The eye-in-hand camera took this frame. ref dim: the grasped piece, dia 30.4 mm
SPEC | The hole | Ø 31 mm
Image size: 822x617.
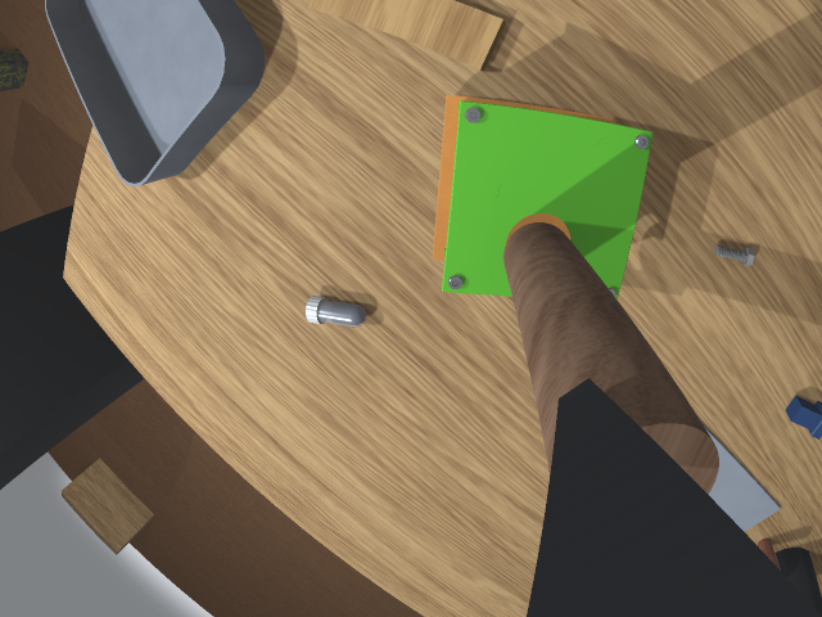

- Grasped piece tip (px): [538, 256]
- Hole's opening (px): [539, 247]
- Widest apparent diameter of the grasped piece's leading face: 70 px
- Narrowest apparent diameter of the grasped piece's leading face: 67 px
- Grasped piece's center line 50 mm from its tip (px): [560, 302]
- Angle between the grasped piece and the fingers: 6°
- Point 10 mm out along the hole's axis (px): [545, 254]
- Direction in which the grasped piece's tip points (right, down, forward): [0.11, -0.40, 0.91]
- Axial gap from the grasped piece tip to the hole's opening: 7.6 mm
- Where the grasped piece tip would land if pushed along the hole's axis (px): [534, 250]
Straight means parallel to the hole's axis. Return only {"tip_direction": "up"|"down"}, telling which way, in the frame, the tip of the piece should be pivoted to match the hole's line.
{"tip_direction": "up"}
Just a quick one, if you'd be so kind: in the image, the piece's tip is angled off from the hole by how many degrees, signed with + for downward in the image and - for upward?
+3°
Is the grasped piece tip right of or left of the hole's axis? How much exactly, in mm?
Left, 2.2 mm
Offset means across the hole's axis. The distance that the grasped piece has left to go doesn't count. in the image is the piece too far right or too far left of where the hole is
too far left
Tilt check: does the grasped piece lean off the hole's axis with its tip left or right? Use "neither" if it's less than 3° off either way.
Right
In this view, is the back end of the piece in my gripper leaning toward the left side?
Yes
